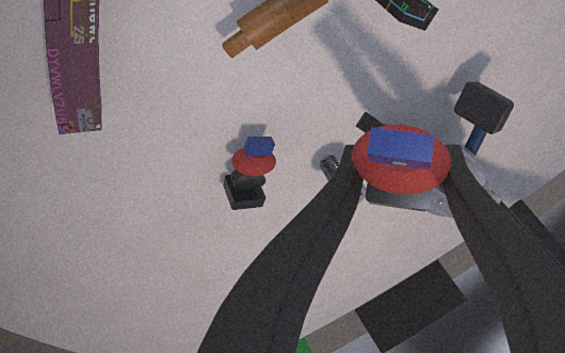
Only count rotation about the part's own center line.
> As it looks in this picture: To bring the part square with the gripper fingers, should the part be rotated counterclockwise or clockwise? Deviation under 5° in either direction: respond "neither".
Counterclockwise
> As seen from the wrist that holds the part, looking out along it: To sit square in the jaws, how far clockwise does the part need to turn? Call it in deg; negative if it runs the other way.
-8.0
